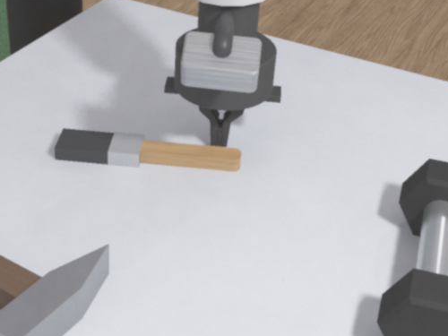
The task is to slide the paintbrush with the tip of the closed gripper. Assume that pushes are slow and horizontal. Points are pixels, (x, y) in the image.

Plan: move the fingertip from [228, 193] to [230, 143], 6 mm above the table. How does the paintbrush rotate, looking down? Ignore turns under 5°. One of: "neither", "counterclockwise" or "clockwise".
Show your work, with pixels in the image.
In the image, it goes mostly up.
The center of mass is at [139, 150].
The push's line passes right of the center of mass.
Pushing up, right of the center of mass, turns it counterclockwise.
Answer: counterclockwise
